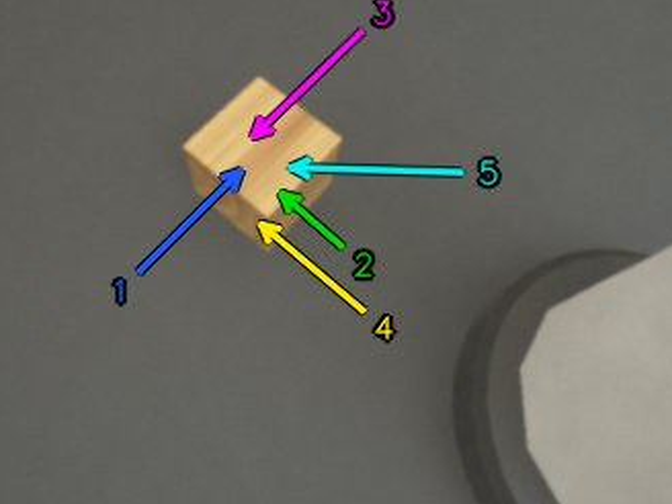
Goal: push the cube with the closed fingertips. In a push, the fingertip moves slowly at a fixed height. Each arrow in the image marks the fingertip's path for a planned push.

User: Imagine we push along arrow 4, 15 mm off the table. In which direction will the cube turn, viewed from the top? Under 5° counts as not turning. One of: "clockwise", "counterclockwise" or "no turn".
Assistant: clockwise
